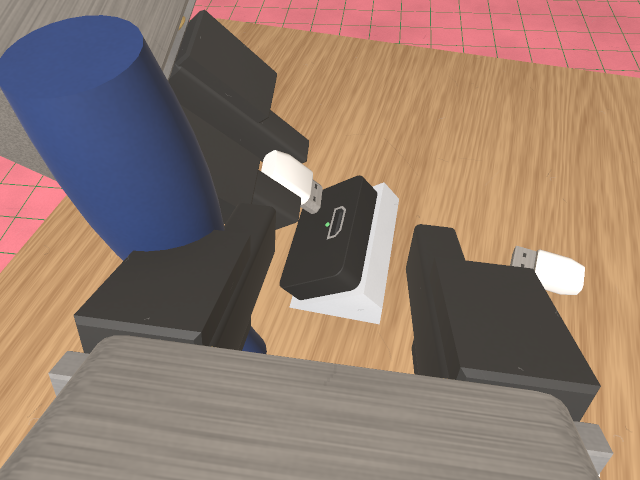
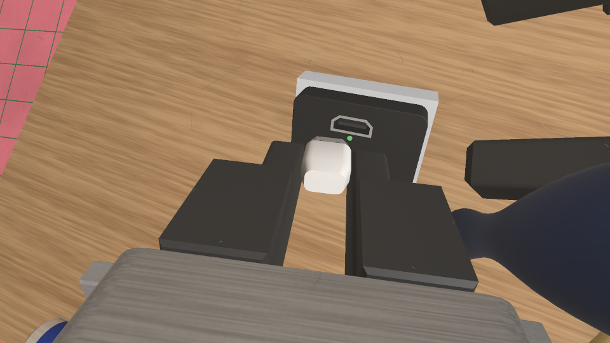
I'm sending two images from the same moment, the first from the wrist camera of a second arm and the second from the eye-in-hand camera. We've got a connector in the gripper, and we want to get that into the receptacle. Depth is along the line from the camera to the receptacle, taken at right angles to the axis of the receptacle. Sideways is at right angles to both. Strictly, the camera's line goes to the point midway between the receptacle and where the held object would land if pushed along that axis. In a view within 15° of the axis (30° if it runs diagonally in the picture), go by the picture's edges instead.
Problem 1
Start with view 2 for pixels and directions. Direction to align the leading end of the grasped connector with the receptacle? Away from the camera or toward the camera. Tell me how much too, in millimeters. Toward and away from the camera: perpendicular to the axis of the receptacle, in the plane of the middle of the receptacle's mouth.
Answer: Toward, 5.8 mm
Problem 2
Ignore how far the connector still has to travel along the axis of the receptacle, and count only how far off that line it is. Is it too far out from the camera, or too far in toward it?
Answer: Too far out from the camera, 5.8 mm.
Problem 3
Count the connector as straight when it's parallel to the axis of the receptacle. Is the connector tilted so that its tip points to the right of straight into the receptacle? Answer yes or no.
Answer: no
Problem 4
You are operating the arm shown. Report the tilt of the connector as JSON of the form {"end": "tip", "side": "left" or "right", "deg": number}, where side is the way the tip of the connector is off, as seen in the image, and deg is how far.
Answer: {"end": "tip", "side": "left", "deg": 10}
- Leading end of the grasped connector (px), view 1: (318, 198)
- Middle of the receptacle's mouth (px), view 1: (337, 221)
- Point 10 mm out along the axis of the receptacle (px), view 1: (322, 207)
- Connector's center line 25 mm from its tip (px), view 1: (275, 169)
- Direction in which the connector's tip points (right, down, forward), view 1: [0.66, 0.39, 0.64]
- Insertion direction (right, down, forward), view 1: [0.64, 0.54, 0.55]
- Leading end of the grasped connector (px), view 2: (329, 142)
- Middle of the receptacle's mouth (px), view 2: (351, 125)
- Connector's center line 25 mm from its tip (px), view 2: (325, 176)
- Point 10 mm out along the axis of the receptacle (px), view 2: (346, 136)
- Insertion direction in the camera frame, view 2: [0.28, -0.47, 0.83]
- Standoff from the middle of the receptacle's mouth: 10.2 mm
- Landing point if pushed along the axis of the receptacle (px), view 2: (334, 132)
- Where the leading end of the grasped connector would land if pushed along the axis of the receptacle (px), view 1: (332, 212)
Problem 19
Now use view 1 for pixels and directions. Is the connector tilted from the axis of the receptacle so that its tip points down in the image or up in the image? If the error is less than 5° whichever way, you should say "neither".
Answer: Up
